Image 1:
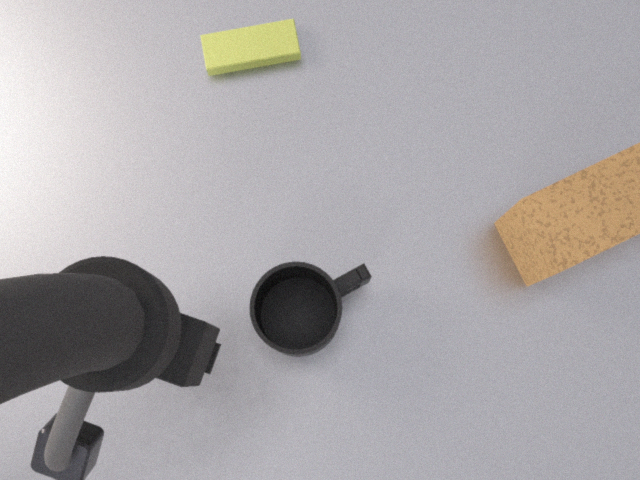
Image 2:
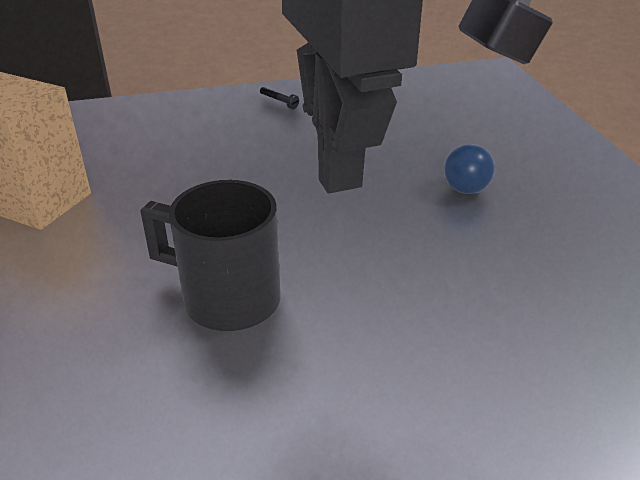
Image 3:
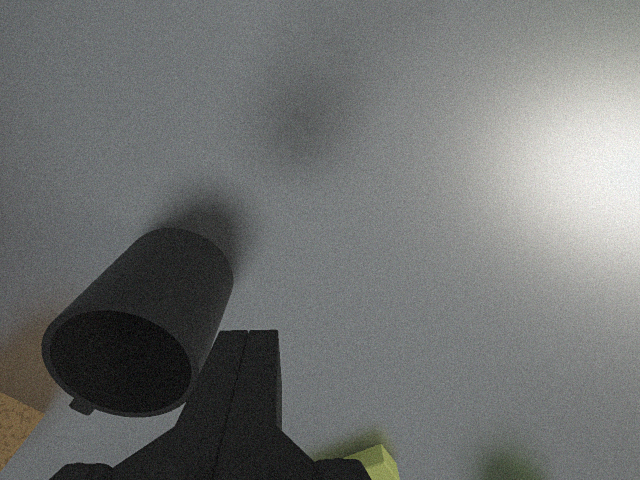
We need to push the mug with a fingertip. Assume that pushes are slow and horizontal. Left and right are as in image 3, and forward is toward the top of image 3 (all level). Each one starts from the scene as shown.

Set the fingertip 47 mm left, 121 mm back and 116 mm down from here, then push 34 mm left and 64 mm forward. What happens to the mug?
It slides, and turns clockwise by about 25° (seen from above).

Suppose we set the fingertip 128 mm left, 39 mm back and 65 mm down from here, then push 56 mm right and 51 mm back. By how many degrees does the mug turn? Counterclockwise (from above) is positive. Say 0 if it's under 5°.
47

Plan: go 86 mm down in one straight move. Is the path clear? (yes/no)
yes
